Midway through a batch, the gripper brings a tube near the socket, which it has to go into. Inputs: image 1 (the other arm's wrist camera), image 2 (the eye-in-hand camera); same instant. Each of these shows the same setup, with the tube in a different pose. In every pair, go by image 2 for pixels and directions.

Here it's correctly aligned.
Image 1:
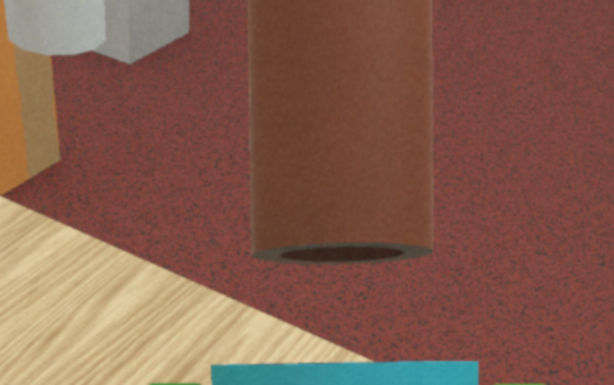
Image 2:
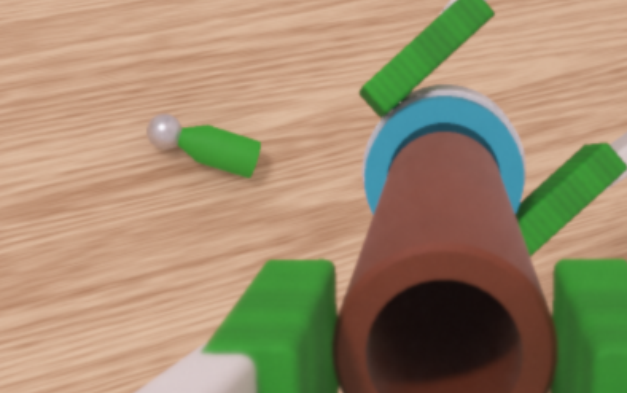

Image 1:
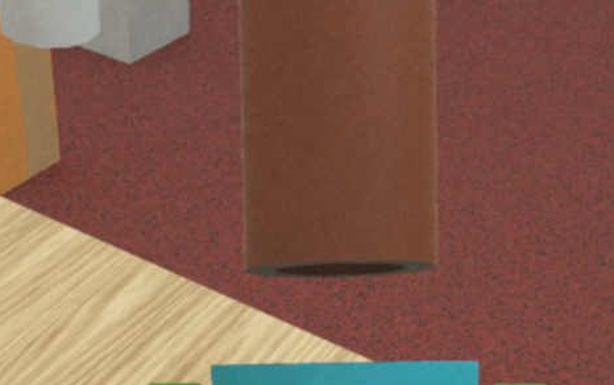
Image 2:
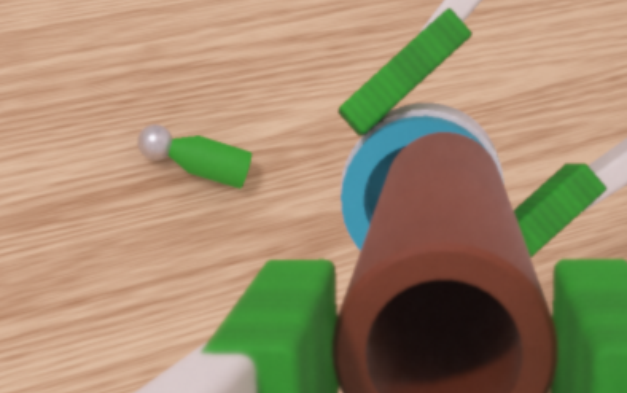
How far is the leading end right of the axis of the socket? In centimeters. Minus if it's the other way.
0.62

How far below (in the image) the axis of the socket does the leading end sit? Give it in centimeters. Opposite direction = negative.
-0.54

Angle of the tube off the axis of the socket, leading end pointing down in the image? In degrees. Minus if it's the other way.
0
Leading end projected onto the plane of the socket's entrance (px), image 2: (444, 181)
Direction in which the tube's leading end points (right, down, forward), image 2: [0.10, -0.25, 0.96]

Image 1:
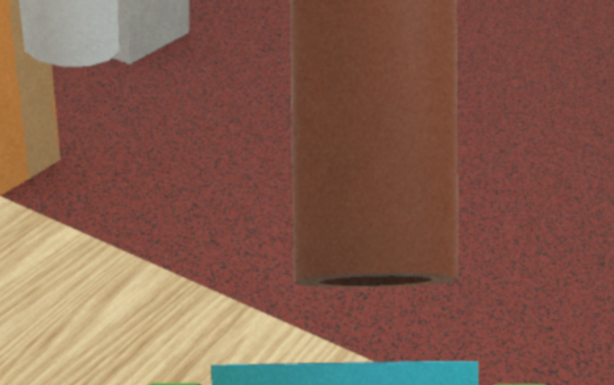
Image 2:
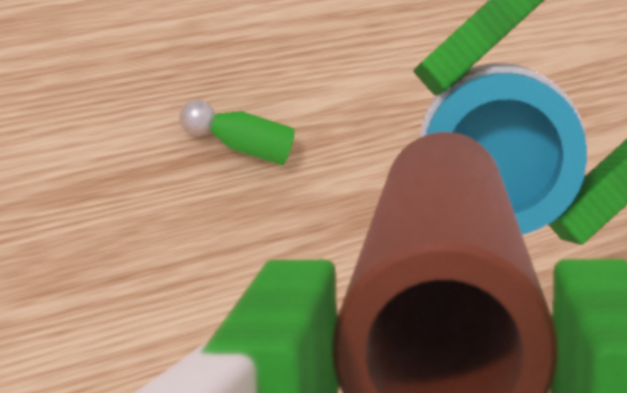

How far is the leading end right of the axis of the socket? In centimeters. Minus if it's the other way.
-1.58

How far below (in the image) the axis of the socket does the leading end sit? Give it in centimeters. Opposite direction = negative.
0.65

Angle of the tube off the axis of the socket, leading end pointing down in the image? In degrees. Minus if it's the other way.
0
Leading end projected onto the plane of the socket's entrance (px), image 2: (443, 181)
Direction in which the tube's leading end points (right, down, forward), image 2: [0.10, -0.25, 0.96]

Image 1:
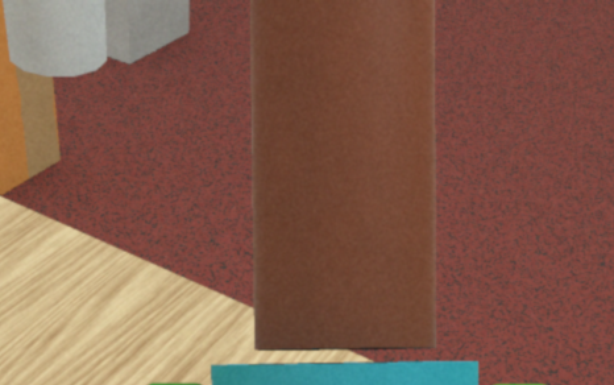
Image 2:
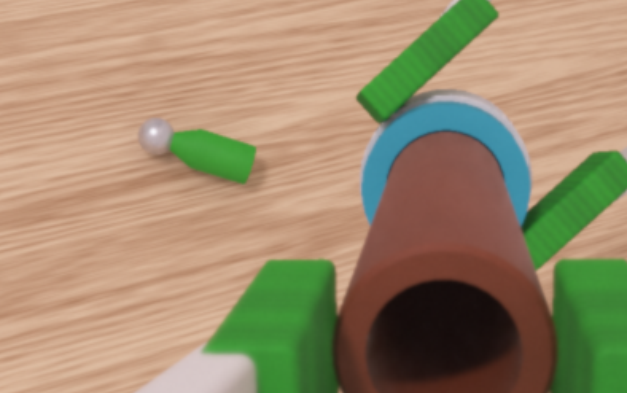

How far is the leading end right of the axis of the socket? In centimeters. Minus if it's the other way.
0.00

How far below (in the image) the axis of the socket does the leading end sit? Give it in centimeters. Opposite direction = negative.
-0.03

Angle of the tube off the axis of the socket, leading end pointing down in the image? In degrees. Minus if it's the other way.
0
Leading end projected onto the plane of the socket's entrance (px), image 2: (445, 188)
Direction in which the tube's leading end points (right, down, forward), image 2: [0.11, -0.25, 0.96]
